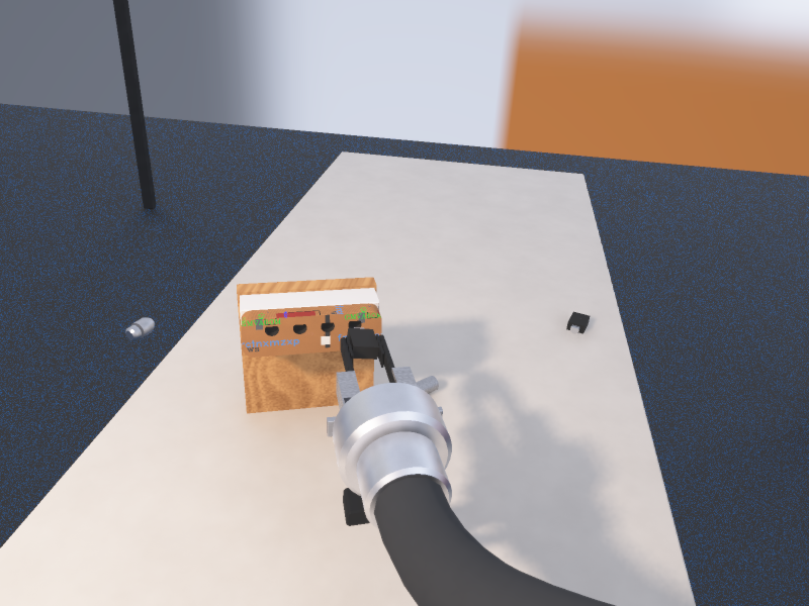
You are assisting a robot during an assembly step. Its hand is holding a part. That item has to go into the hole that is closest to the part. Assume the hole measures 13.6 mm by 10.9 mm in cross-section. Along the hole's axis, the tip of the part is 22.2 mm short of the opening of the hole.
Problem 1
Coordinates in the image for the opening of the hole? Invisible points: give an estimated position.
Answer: (354, 324)
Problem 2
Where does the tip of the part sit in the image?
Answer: (358, 330)
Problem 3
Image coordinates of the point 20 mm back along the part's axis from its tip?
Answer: (361, 341)
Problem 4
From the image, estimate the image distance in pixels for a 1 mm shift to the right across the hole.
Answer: 1.0
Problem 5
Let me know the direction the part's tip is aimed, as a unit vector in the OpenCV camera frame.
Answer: [-0.21, -0.46, 0.86]
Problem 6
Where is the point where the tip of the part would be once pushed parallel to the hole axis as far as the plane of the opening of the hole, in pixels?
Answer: (355, 319)
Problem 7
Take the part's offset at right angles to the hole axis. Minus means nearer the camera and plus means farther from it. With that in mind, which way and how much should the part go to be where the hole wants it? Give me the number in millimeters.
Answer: +6.0 mm
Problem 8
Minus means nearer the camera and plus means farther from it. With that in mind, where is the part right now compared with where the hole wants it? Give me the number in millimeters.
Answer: -6.0 mm
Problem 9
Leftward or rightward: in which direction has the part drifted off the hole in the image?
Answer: Rightward
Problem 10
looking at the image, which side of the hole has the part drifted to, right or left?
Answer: right
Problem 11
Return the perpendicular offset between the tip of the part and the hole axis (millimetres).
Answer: 6.3
